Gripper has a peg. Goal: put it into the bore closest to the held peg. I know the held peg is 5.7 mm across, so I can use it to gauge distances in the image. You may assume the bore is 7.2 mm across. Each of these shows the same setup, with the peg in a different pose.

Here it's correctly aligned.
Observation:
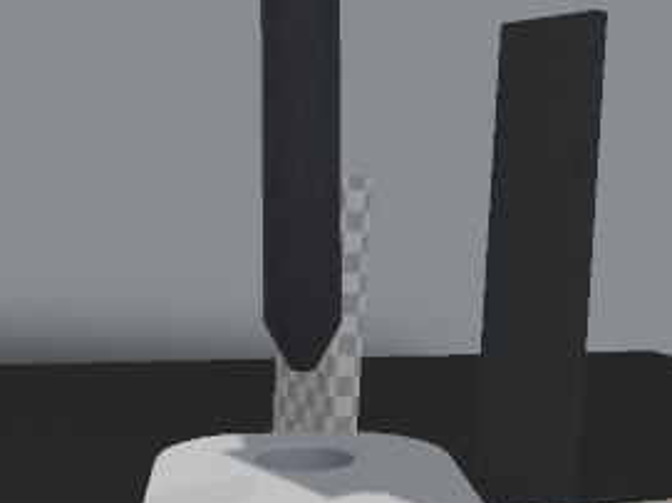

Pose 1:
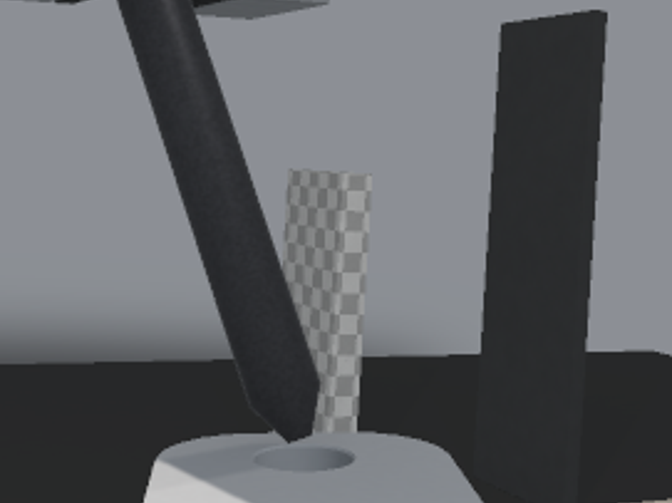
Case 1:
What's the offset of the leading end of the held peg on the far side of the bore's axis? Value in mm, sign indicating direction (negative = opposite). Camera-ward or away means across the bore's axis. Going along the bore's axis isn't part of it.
3
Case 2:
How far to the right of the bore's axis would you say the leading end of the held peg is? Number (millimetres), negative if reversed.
0
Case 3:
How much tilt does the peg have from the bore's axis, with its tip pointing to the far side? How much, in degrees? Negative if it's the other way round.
-11
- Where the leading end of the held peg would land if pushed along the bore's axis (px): (299,445)

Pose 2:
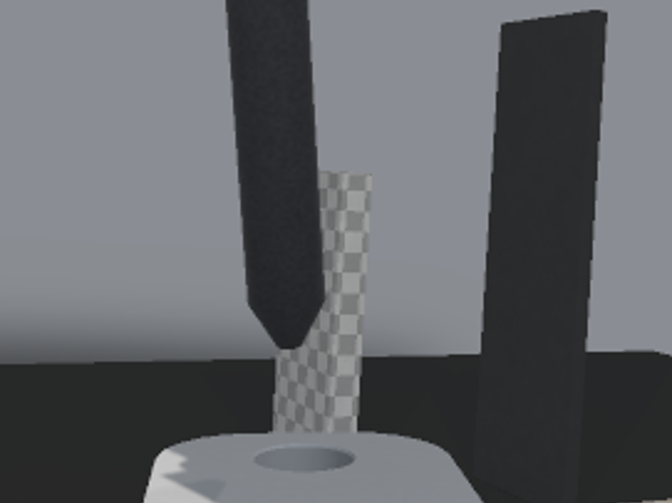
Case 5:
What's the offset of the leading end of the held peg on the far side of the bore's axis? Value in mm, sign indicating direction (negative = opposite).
1
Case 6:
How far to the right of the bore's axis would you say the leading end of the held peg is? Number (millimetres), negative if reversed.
-1
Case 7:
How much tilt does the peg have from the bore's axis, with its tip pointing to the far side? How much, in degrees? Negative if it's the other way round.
10
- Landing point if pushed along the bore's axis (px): (290,452)

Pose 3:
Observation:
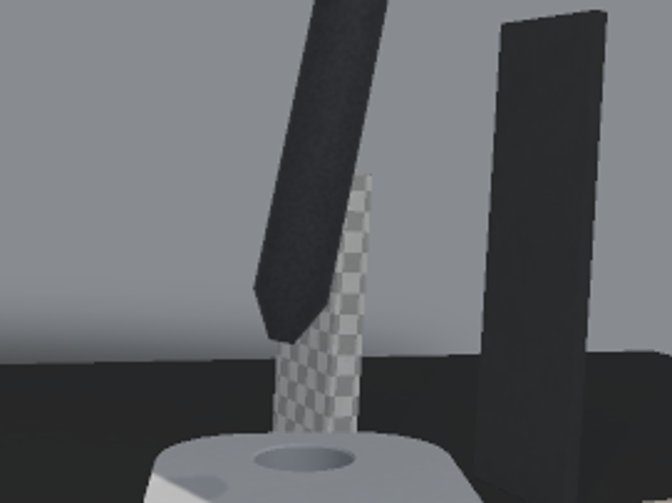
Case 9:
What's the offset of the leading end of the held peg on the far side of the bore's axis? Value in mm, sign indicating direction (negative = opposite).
2
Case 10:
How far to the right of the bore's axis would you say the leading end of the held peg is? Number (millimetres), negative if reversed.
-2
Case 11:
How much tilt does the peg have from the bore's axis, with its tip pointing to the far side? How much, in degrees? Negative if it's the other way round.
-11
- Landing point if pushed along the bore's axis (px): (282,450)
